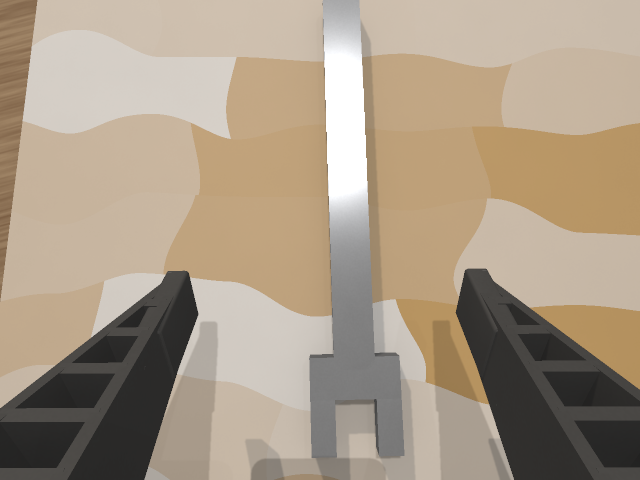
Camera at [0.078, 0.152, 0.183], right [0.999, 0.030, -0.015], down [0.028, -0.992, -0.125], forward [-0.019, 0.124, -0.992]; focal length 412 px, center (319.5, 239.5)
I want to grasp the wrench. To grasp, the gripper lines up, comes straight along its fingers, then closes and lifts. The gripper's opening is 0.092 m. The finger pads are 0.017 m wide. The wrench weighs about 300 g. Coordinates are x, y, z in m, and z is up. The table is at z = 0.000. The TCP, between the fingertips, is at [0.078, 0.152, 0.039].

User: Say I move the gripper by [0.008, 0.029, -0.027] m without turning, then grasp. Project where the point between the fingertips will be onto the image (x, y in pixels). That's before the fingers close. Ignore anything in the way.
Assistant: [348, 222]

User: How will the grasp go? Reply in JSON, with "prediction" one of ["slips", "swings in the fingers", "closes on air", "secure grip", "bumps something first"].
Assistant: {"prediction": "secure grip"}

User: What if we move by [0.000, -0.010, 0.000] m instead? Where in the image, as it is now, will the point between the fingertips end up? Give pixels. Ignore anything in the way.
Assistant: [325, 320]

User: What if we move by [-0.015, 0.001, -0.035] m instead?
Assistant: [290, 288]

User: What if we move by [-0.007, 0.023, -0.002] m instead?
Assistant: [309, 226]

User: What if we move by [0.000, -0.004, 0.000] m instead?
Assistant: [326, 305]

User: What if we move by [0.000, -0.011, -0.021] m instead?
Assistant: [325, 319]

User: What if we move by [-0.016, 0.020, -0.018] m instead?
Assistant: [287, 240]

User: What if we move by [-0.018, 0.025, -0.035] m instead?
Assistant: [286, 233]
